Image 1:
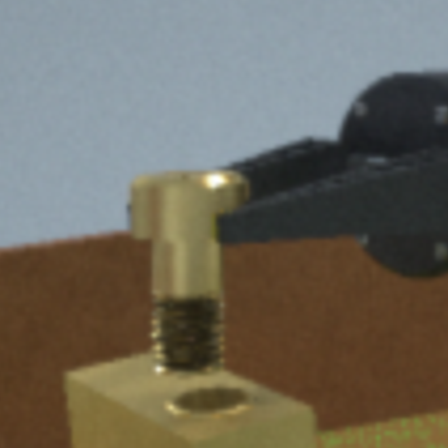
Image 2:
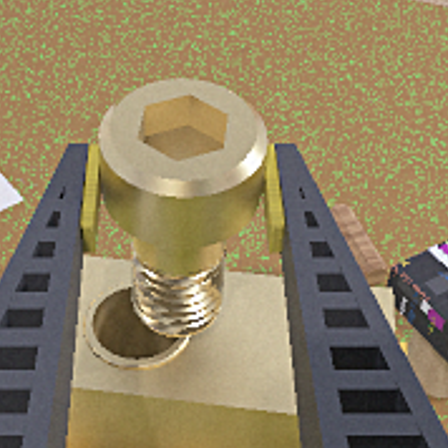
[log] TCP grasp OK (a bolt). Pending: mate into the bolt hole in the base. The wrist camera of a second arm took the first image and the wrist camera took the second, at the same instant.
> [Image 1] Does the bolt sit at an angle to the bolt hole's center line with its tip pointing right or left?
Left
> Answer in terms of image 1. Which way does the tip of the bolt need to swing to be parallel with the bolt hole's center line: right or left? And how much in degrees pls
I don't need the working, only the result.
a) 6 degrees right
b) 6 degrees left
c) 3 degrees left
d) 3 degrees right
d
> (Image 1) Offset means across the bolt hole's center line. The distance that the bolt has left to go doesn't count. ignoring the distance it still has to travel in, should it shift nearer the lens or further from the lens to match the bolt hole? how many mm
nearer the lens, 7.0 mm
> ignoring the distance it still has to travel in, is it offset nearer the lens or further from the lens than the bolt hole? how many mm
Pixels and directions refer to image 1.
further from the lens, 7.0 mm
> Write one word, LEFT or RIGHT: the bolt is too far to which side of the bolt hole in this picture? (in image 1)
LEFT
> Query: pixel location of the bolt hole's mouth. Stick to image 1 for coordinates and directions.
(211, 398)
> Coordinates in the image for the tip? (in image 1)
(189, 368)
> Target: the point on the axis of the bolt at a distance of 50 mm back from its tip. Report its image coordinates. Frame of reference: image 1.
(188, 185)
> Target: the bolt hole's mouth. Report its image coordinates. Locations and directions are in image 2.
(137, 321)
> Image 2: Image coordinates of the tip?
(177, 301)
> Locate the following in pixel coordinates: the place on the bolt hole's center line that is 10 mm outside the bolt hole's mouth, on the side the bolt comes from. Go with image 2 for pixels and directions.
(136, 292)
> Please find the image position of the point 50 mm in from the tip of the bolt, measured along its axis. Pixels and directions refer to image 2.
(183, 138)
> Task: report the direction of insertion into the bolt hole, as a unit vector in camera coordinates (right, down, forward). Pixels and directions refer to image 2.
[0.00, 0.78, 0.63]
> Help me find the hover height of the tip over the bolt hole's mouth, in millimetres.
6.9 mm
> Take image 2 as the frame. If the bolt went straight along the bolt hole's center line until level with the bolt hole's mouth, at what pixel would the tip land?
(177, 321)
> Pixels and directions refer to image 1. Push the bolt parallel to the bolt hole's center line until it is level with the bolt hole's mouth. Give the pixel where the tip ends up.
(191, 392)
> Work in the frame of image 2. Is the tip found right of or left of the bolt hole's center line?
Right
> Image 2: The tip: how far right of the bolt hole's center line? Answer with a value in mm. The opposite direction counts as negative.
+8.8
